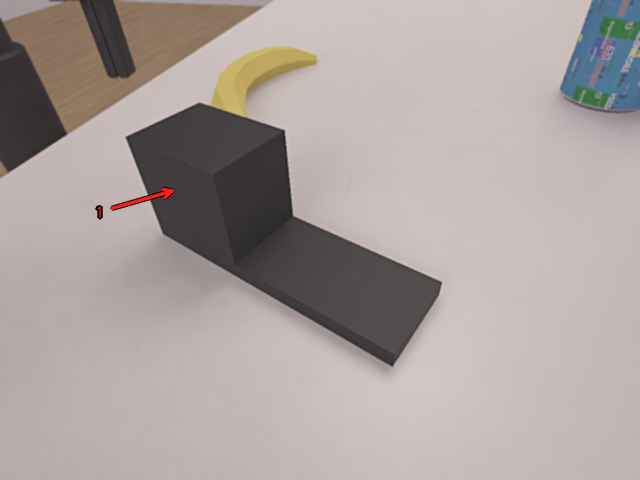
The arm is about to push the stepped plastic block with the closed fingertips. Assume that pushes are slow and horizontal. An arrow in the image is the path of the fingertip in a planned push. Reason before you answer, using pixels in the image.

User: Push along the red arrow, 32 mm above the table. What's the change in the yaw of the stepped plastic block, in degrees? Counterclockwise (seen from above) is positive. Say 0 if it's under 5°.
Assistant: Center of mass: [238, 202]
Path: [112, 208] to [172, 191]
Looking along the push, its line passes 25 mm left of the center of mass.
Pushing on the left turns it clockwise.
Answer: -15
